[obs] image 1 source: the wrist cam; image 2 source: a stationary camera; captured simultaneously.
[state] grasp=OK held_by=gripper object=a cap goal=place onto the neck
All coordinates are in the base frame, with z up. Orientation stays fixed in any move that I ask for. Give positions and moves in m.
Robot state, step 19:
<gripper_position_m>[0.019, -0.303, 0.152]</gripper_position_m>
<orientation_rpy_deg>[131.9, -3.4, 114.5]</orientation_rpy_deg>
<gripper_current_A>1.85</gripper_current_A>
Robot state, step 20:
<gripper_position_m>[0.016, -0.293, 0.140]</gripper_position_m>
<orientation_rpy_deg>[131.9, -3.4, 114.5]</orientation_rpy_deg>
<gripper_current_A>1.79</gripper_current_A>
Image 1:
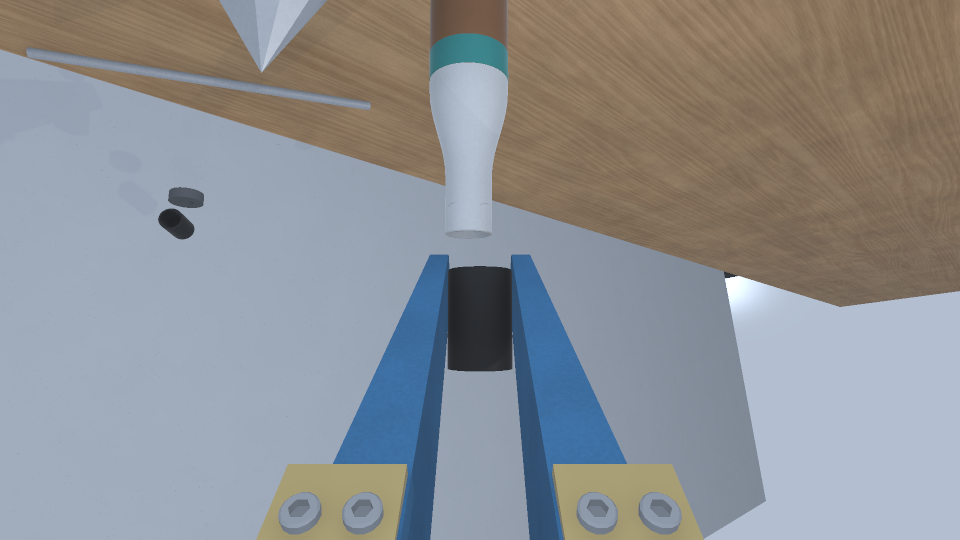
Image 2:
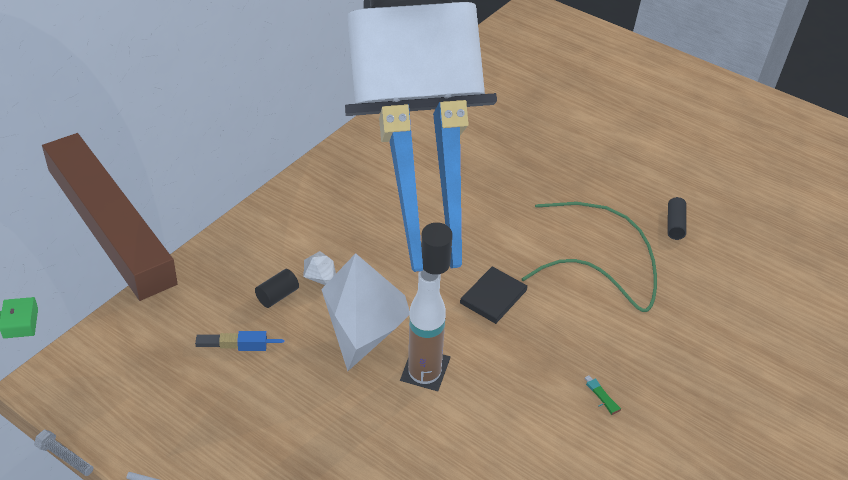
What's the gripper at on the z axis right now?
0.140 m
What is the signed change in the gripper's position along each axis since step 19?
[-0.003, 0.010, -0.012]
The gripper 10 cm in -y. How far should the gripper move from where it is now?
[0.000, -0.100, 0.000]
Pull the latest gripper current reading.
1.79 A
